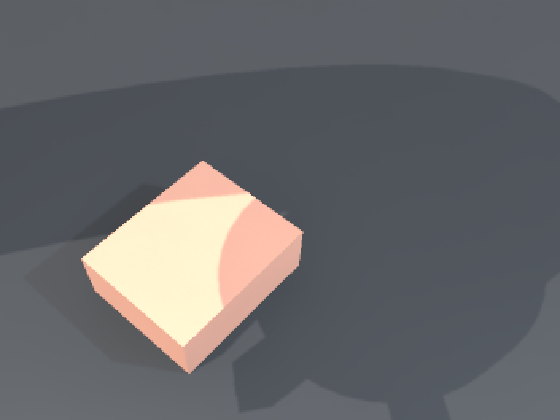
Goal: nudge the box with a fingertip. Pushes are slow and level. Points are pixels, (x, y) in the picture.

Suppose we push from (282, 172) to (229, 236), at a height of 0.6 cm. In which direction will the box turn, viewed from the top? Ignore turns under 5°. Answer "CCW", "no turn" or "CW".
no turn
